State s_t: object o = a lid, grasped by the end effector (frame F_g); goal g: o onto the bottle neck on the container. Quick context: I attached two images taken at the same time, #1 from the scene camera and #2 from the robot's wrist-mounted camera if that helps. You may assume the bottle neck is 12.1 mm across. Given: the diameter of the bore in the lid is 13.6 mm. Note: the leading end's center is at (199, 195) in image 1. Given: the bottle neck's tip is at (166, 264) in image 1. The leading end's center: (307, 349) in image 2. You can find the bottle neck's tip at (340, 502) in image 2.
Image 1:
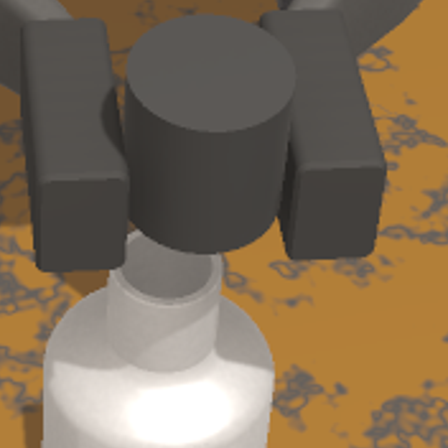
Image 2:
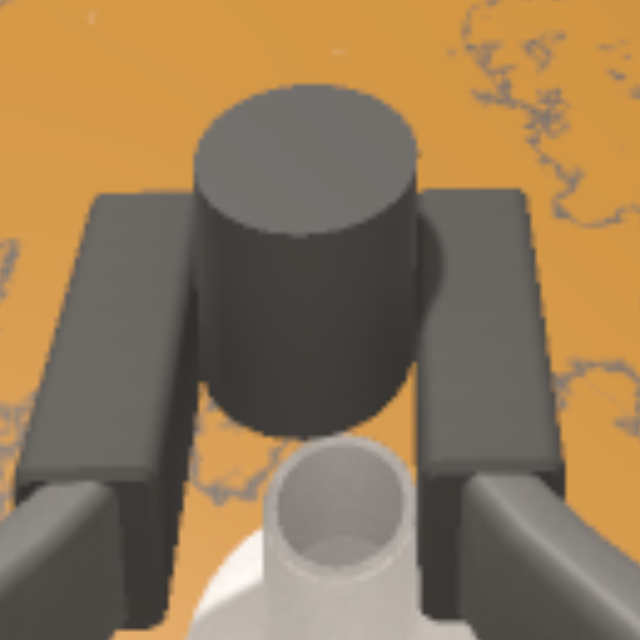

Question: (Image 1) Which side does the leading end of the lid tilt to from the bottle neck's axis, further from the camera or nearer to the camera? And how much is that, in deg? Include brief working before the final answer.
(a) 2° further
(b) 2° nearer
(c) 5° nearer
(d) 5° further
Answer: Leading end at (199, 195)
10 mm back along its center line: (206, 126)
If it were straight, that would be at (205, 123)
The difference has a component of 2.9 px nearer to the camera
At about 6.87 px/mm, that's 2.9 / 6.87 = 0.4 mm
Its tail end leans asin(0.4 / 10) = 2° that way, so its leading end points further from the camera
So: a

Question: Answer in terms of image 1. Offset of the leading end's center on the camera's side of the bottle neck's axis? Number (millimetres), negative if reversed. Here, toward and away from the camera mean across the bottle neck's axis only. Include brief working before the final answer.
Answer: Image 1: leading end at (199, 195), bottle neck at (166, 264)
Image 2: leading end at (307, 349), bottle neck at (340, 502)
Let g be the gap along the axis, d the offset away from image 1's camera, and s the offset to the right in image 1
s ≈ 3.0 mm
In image 1 it looks 7.2 mm out along the axis: 0.69 g + 0.73 d - 0.01 s = 7.2
In image 2 it looks 9.8 mm out along the axis: 0.62 g - 0.77 d + 0.17 s = 9.8
Solving: g = 12.6 mm, d = -2.0 mm
So: 2.0

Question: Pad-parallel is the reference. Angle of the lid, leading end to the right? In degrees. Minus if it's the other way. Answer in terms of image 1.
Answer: 0

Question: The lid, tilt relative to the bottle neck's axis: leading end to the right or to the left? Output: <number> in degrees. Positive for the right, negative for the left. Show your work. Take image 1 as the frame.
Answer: Leading end at (199, 195)
10 mm back along its center line: (206, 126)
If it were straight, that would be at (205, 123)
The difference has a component of 0.4 px to the right
At about 10.15 px/mm, that's 0.4 / 10.15 = 0.0 mm
Its tail end leans asin(0.0 / 10) = 0° that way
So: 0

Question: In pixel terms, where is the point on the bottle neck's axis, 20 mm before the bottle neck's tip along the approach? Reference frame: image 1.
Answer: (175, 127)

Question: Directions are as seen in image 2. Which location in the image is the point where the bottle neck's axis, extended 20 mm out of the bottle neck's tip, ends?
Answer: (339, 298)

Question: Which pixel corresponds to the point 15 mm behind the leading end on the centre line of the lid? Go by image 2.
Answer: (306, 183)

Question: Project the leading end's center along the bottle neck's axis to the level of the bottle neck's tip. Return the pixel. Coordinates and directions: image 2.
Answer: (309, 473)

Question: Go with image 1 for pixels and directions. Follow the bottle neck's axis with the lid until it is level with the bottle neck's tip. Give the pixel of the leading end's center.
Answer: (192, 280)

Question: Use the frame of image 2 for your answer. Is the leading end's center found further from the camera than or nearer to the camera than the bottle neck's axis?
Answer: Further
